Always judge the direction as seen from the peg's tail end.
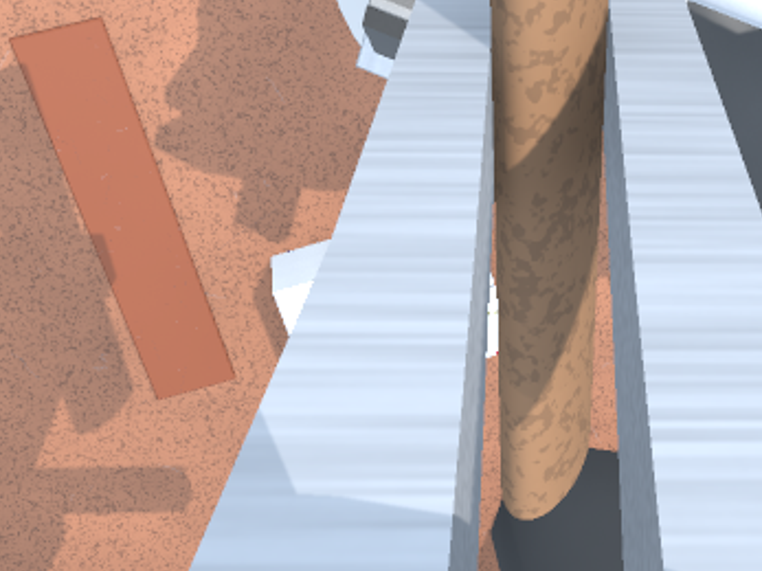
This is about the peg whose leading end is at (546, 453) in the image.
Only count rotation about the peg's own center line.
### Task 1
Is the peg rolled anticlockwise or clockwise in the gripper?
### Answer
Clockwise
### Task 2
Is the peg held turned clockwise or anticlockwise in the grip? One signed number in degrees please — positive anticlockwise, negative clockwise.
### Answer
-17
